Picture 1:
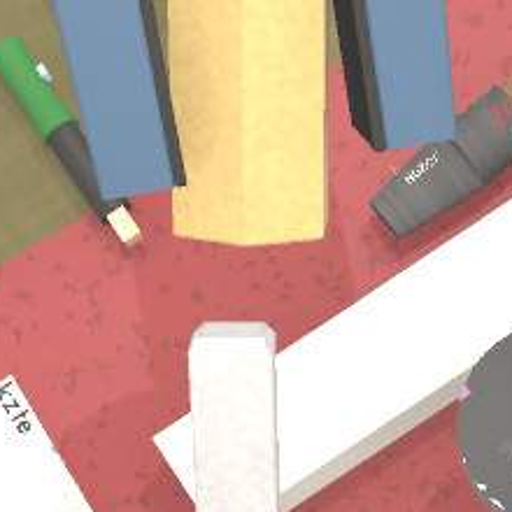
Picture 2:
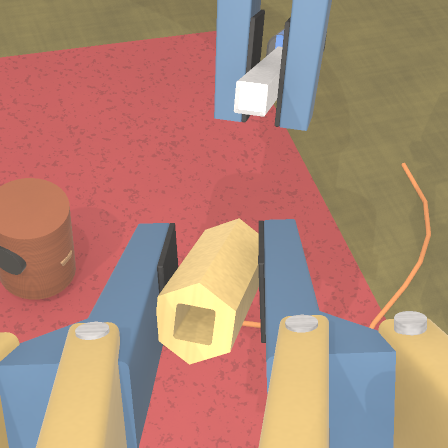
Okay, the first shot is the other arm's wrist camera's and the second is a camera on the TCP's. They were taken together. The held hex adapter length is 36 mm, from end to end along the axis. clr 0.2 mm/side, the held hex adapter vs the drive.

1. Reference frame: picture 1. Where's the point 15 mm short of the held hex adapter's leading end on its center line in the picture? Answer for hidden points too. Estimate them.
(250, 60)
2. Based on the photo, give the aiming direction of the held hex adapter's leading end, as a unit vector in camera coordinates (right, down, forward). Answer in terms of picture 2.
[0.12, -0.34, 0.93]
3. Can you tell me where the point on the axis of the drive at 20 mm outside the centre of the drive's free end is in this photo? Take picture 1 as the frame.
(220, 61)
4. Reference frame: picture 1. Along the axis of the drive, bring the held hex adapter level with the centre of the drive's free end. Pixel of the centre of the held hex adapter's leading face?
(252, 233)
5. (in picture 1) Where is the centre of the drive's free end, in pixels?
(231, 330)
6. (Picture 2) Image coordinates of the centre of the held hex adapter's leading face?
(234, 252)
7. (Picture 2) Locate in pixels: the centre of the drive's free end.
(250, 99)
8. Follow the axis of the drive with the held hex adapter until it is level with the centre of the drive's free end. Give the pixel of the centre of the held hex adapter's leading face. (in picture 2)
(235, 252)
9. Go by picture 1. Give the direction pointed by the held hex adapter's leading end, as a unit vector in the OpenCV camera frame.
[-0.02, 0.92, 0.38]
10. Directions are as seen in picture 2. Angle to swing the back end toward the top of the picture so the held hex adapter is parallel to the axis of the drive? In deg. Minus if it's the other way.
1
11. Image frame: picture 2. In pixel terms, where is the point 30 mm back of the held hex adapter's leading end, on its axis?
(201, 311)
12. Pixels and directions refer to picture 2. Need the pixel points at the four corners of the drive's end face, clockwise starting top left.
(238, 84), (264, 87), (261, 114), (235, 111)
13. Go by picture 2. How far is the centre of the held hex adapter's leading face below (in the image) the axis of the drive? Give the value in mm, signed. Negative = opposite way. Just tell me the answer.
31.7
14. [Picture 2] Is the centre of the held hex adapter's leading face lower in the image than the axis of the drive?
yes
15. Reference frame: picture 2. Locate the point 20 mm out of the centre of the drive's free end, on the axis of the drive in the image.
(233, 117)
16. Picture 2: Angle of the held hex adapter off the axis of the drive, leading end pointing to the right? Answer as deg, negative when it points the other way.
2
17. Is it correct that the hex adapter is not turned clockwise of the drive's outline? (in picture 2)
No
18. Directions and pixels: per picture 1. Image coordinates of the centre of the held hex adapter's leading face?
(252, 229)
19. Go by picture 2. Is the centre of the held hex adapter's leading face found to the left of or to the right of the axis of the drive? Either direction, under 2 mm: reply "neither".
left
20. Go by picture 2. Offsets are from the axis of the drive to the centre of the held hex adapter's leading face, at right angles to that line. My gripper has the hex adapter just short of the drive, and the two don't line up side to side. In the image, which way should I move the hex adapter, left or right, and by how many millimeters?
Right, 3.7 mm
